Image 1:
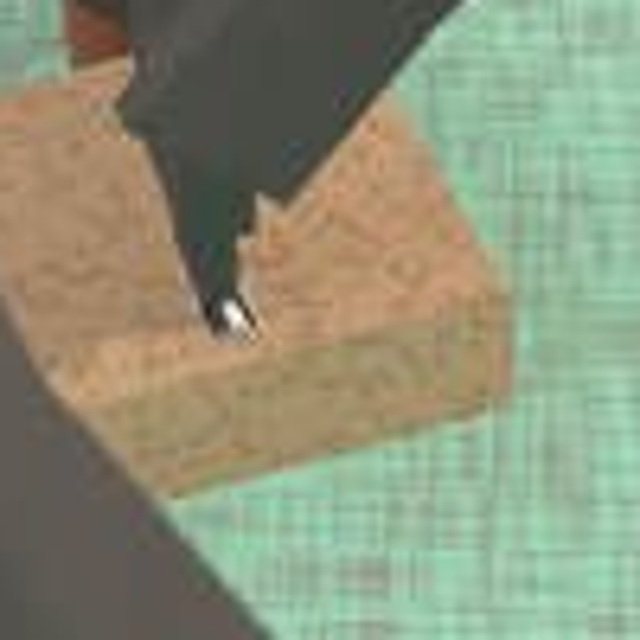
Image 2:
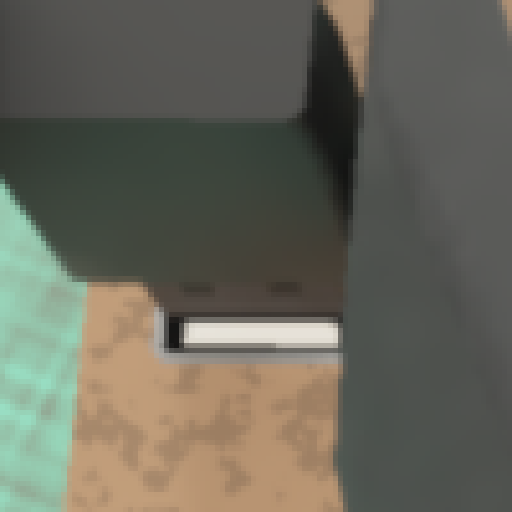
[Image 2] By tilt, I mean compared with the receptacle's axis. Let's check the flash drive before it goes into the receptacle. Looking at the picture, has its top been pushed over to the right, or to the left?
Left

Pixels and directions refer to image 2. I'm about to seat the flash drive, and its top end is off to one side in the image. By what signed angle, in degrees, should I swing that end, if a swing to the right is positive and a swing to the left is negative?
5.8°

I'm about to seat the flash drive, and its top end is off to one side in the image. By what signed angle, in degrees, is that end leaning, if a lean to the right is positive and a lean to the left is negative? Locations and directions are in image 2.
-5.8°

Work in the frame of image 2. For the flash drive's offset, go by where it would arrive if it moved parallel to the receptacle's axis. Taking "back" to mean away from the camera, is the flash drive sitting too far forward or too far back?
too far back
